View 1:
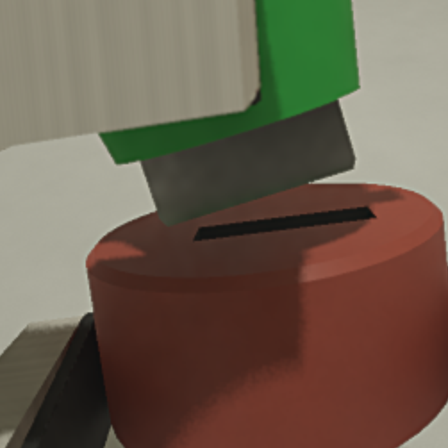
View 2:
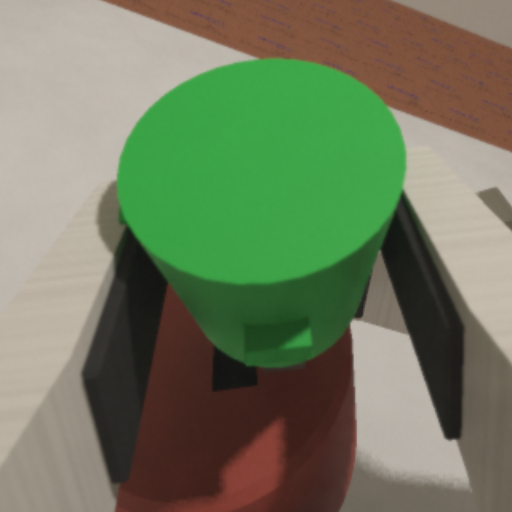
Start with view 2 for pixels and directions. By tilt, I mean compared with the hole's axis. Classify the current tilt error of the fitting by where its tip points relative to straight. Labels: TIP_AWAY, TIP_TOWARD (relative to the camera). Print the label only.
TIP_AWAY
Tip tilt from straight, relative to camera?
10° away from the camera.
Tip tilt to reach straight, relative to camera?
10° toward the camera.
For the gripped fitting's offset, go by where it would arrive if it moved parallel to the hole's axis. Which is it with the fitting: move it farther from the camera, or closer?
Move it farther from the camera, 3.0 mm.
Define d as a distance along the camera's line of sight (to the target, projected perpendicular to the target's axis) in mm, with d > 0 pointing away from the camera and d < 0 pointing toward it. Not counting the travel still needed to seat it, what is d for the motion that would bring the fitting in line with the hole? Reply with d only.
3.0
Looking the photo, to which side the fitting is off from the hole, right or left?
Right
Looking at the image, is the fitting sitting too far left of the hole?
No
